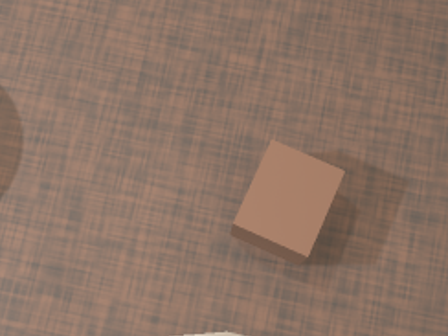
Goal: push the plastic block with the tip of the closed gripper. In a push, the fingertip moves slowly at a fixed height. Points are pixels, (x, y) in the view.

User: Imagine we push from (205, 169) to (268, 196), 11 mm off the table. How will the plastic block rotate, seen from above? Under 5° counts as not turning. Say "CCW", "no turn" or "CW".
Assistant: no turn
